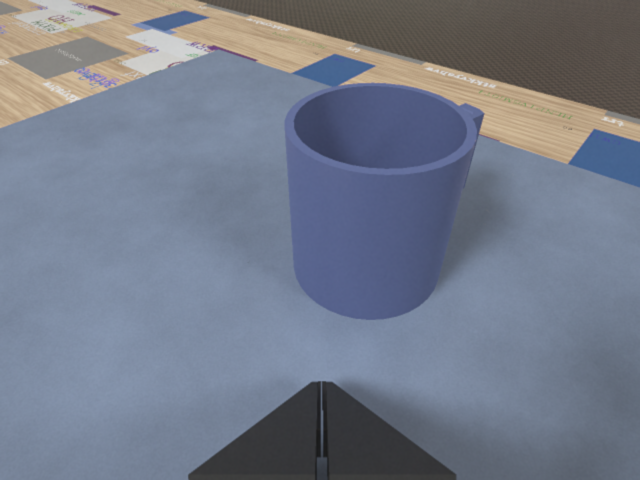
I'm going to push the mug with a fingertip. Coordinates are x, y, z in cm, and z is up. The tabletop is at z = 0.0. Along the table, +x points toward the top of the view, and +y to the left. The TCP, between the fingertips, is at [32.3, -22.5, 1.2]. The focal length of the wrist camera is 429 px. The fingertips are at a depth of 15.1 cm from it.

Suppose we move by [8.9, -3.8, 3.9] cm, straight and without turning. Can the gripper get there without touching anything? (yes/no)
no

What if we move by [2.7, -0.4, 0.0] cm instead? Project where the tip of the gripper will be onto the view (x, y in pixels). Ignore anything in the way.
[331, 328]

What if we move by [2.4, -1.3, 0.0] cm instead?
[354, 336]

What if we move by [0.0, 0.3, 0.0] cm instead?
[314, 392]
